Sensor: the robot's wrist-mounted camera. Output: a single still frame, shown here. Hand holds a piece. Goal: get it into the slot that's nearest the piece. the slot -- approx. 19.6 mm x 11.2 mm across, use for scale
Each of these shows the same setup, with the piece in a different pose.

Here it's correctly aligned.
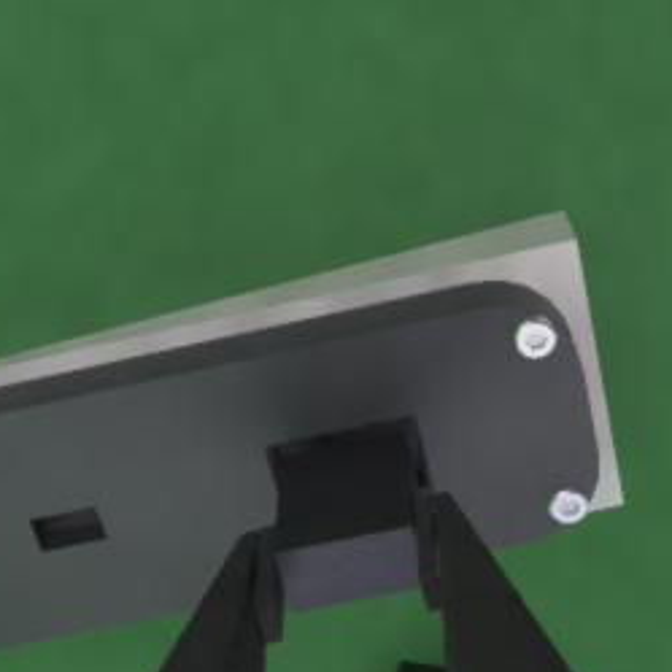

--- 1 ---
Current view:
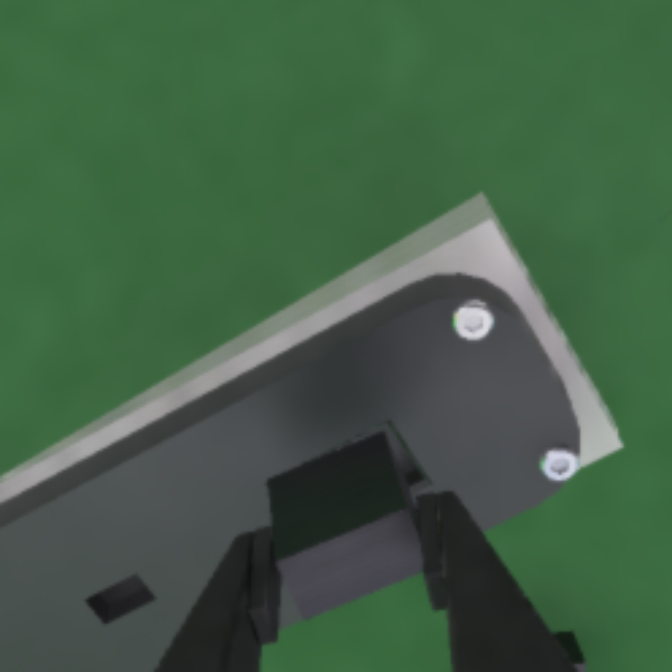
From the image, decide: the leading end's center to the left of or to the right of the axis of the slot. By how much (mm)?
1.5 mm left
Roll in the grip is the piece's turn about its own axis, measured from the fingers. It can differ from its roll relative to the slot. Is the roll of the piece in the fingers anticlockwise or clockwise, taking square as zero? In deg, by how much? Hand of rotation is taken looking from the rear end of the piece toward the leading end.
9 deg anticlockwise
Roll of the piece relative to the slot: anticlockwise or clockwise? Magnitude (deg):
9 deg clockwise
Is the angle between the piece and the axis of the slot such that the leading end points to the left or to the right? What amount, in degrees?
5 deg left
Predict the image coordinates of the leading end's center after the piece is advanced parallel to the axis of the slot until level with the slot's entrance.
[338, 444]
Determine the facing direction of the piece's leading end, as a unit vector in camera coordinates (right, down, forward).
[-0.10, -0.34, 0.93]

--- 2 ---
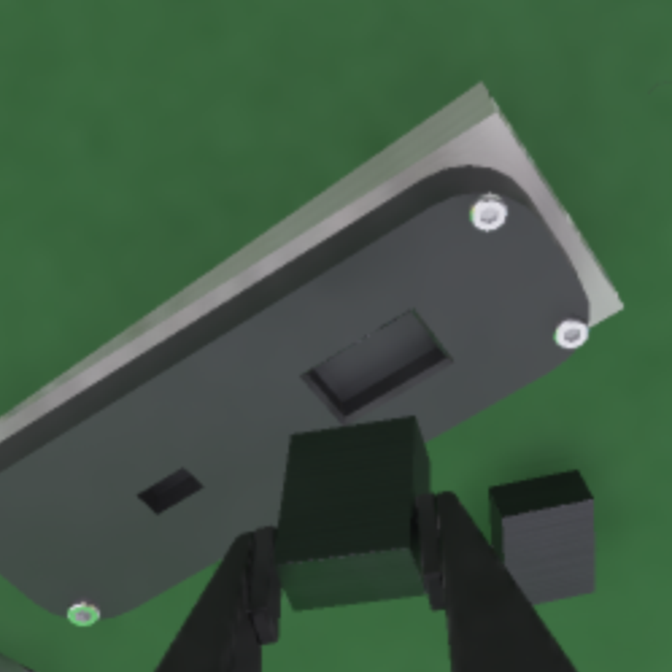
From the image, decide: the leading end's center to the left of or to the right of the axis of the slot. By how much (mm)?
4.6 mm left
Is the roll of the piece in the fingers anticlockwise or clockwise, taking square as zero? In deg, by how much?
2 deg anticlockwise
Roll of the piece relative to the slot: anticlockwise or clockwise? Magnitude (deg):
18 deg clockwise
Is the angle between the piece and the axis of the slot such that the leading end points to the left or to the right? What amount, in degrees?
11 deg right
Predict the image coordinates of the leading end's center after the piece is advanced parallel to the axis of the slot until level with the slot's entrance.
[339, 330]
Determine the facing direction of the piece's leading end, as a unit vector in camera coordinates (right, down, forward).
[0.06, -0.64, 0.76]

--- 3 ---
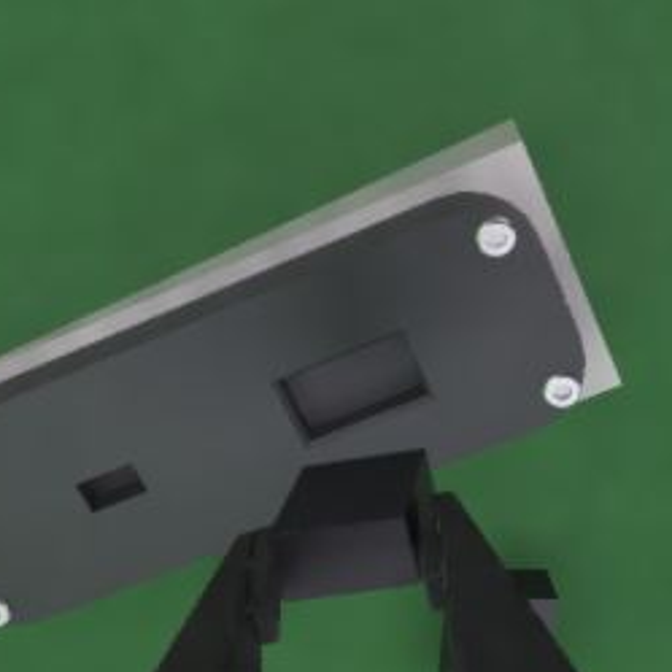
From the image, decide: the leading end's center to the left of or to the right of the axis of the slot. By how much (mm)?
2.1 mm right
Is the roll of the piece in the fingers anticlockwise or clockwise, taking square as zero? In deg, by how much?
1 deg clockwise
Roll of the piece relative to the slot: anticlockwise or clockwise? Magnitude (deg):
11 deg clockwise
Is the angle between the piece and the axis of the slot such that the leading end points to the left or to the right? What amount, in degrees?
9 deg right
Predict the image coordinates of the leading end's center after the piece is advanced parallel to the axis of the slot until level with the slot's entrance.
[368, 422]
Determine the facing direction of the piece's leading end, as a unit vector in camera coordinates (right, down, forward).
[0.16, -0.28, 0.95]

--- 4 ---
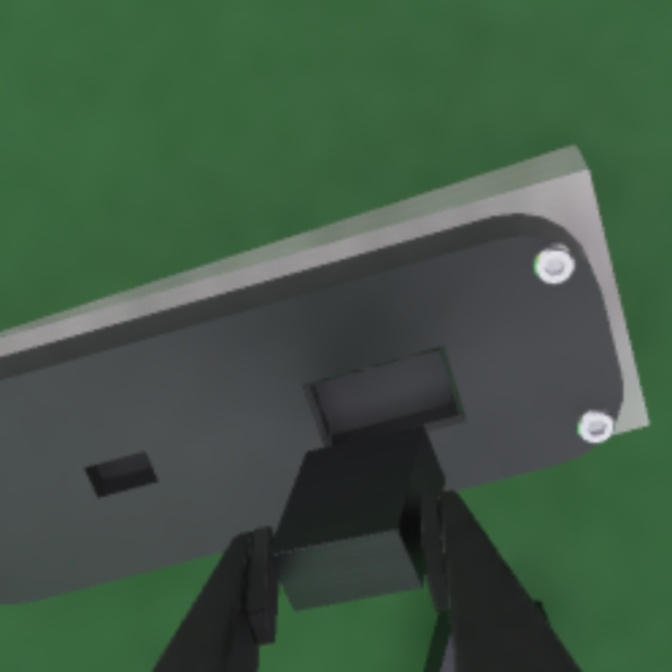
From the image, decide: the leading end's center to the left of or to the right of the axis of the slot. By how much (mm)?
1.8 mm left
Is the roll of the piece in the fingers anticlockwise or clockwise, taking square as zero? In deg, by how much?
7 deg anticlockwise
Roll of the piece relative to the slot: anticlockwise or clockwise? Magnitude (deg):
4 deg anticlockwise
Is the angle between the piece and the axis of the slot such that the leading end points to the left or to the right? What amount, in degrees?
11 deg right
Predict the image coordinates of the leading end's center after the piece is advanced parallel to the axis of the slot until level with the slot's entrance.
[373, 419]
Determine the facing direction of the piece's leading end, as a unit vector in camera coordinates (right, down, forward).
[0.18, -0.48, 0.86]
